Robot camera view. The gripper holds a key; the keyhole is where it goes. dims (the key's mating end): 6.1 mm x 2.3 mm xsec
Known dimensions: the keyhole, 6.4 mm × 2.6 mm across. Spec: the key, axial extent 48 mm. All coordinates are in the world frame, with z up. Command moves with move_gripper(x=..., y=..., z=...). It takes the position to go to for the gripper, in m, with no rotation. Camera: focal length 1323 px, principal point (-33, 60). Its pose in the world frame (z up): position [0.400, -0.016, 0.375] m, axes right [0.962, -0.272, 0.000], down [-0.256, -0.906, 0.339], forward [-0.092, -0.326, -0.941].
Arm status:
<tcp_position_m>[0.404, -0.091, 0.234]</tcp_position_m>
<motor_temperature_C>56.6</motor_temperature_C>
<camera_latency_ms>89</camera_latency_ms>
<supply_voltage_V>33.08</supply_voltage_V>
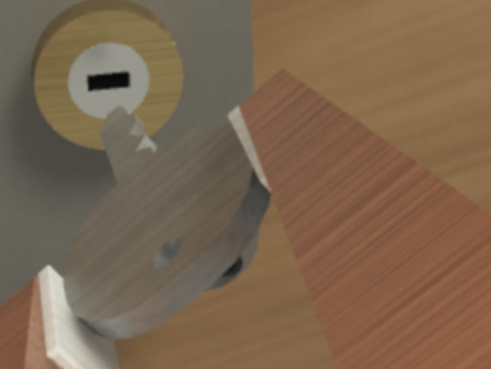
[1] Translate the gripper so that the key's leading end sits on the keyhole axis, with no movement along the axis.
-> move_gripper(x=0.404, y=-0.091, z=0.234)

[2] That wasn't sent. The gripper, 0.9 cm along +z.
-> move_gripper(x=0.404, y=-0.091, z=0.243)

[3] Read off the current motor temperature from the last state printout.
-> 56.6 C
